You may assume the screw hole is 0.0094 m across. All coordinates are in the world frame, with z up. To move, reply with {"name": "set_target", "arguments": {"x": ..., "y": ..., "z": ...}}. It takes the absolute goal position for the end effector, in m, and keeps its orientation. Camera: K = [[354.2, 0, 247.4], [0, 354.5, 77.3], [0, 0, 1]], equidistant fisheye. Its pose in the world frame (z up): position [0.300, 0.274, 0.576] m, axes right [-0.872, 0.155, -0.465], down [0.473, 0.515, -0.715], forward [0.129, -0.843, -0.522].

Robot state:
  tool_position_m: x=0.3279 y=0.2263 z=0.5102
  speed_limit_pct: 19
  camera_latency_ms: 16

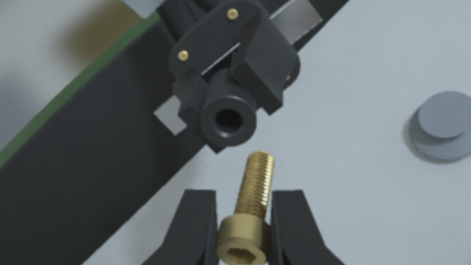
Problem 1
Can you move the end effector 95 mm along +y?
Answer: {"name": "set_target", "arguments": {"x": 0.3279, "y": 0.3213, "z": 0.5102}}
